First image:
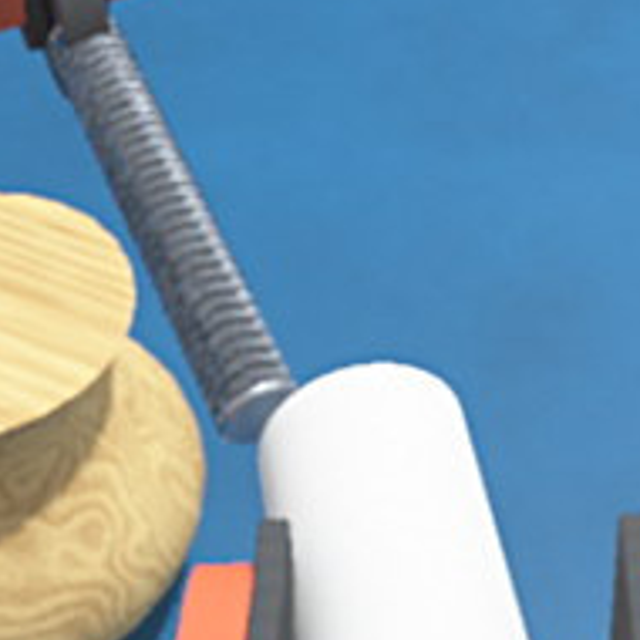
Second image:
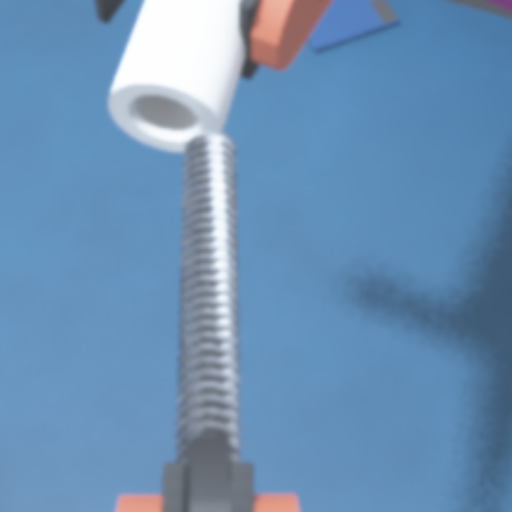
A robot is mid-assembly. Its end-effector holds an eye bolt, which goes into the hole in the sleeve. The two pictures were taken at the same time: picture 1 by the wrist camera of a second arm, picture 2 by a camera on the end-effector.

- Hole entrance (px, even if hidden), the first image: (361, 441)
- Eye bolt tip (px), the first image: (261, 417)
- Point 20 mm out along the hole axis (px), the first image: (297, 154)
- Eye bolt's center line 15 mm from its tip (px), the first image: (150, 179)
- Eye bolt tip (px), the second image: (209, 147)
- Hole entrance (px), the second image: (164, 118)
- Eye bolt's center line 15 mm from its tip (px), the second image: (208, 319)
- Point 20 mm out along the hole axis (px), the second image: (81, 362)
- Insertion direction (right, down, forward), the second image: [0.23, -0.75, 0.62]
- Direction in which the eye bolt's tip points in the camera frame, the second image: [-0.02, -0.66, 0.75]
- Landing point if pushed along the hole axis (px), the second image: (216, 125)
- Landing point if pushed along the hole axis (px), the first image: (266, 452)
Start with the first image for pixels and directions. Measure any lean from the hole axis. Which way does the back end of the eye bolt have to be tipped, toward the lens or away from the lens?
Away from the lens
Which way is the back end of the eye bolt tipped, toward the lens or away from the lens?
Toward the lens
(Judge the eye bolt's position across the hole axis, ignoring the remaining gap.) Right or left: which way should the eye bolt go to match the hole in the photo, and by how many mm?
Right, 4 mm
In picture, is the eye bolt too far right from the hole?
No
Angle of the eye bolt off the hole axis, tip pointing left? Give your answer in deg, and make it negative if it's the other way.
-13.4
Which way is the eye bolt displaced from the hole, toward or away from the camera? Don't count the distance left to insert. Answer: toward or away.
toward
